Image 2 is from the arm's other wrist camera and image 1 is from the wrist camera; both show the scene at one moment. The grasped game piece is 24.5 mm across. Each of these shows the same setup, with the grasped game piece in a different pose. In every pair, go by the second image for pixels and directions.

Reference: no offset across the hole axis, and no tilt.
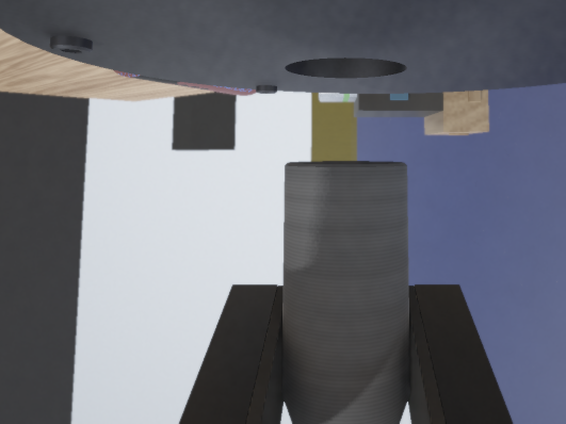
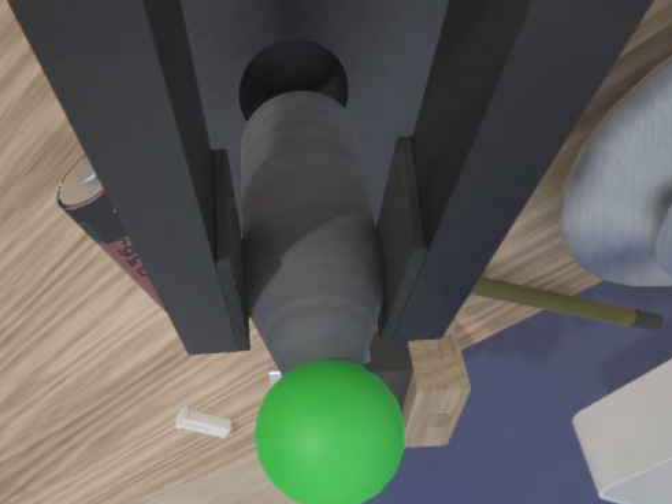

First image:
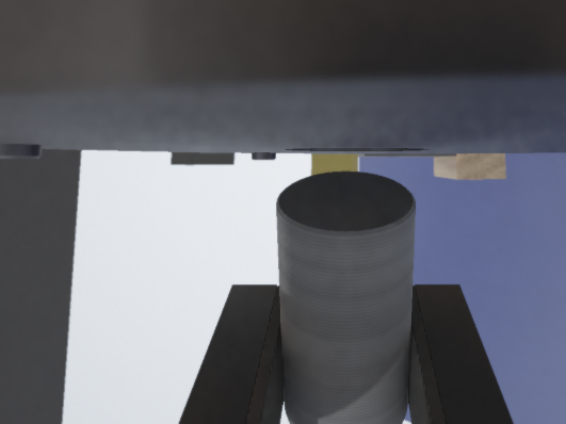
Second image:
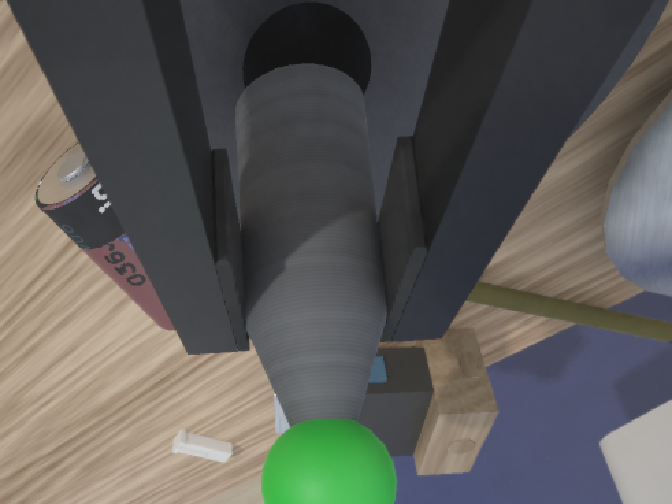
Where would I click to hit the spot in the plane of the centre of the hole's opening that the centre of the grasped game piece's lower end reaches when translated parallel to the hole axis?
(297, 88)

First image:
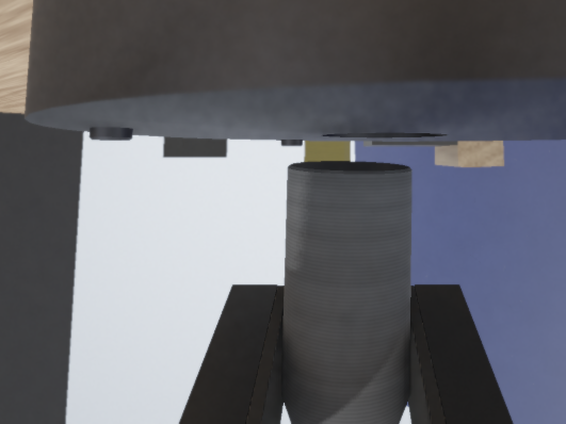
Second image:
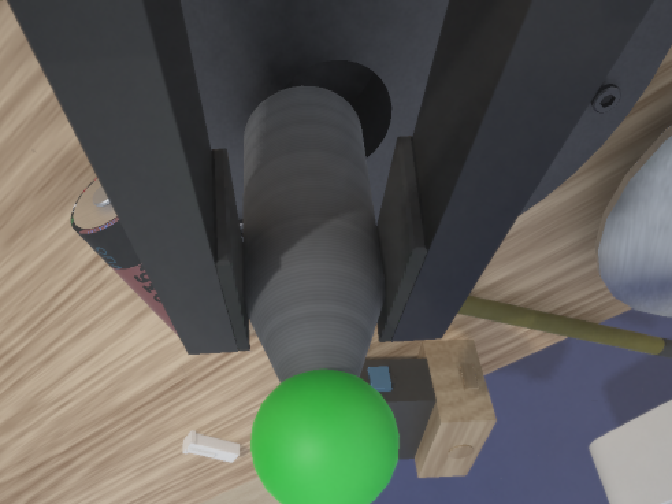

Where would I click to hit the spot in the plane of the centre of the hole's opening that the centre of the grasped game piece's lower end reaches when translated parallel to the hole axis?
(300, 124)

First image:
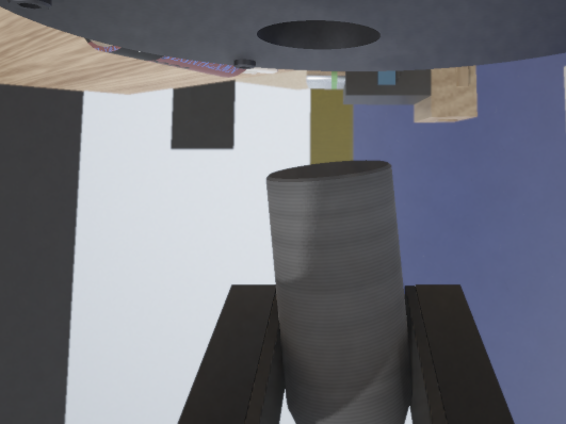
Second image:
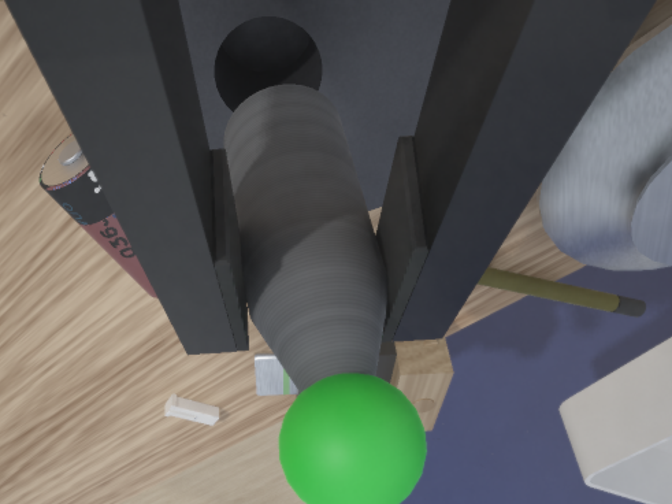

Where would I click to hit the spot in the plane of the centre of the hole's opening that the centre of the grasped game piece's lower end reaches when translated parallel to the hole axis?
(277, 70)

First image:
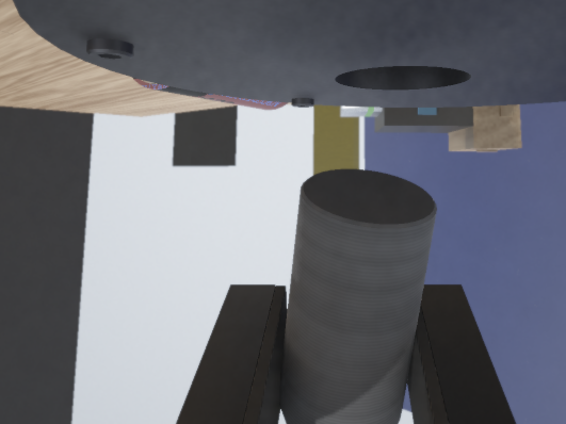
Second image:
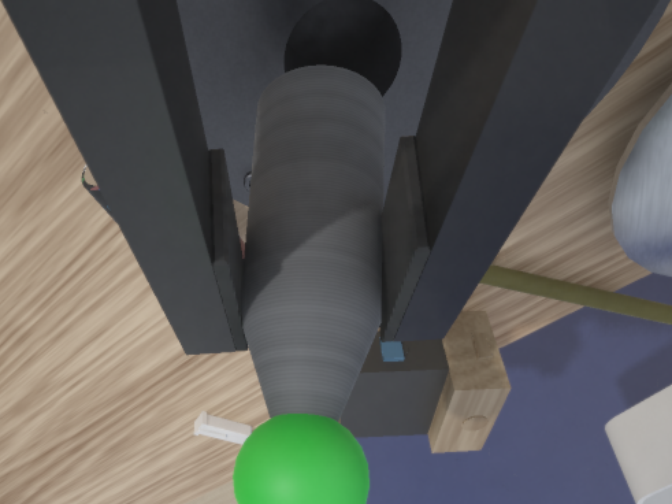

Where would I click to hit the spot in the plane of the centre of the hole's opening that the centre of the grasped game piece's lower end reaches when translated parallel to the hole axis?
(312, 61)

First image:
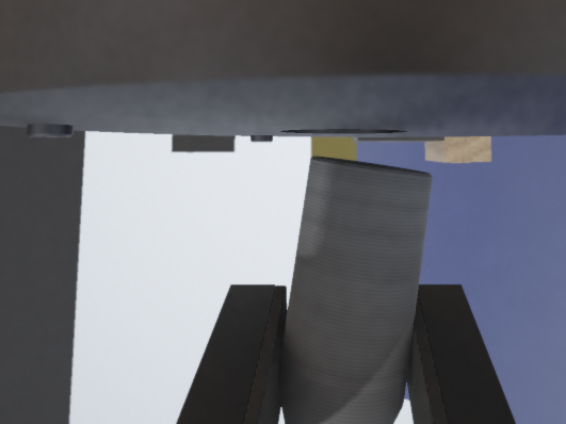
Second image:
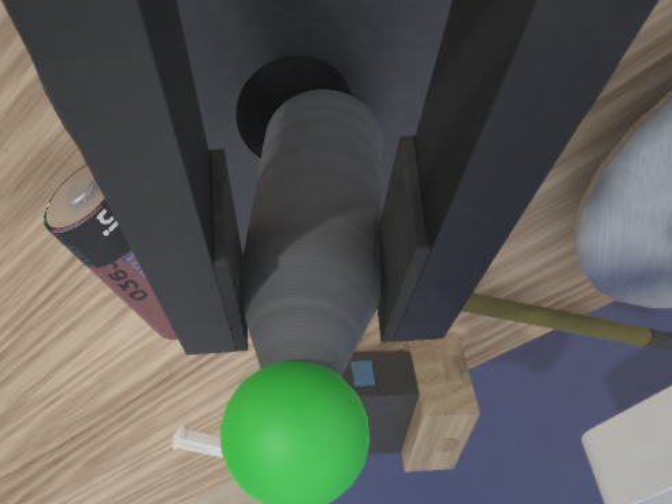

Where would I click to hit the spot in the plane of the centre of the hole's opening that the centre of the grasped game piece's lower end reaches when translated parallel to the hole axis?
(320, 127)
